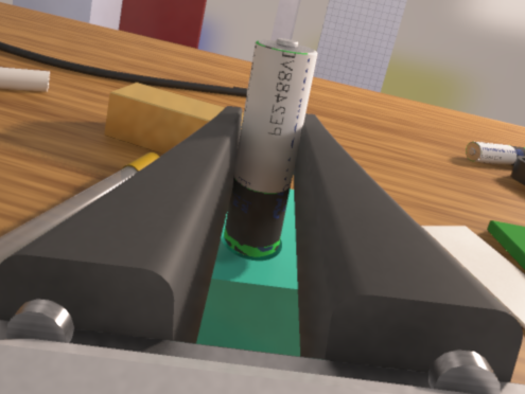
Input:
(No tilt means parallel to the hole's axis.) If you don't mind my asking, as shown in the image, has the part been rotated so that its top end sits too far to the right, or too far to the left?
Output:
Its top end sits 2.6° too far to the left.

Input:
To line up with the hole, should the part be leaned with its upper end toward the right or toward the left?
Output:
Its upper end should be leaned toward the right.

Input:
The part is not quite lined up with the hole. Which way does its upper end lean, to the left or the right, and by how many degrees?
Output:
To the left, 2.6°

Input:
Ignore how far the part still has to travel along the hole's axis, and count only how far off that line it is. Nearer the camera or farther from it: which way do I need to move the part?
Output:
Farther from it.

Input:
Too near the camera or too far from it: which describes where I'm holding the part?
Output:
Too near the camera.

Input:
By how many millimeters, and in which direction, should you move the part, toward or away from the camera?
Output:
5 mm away from the camera
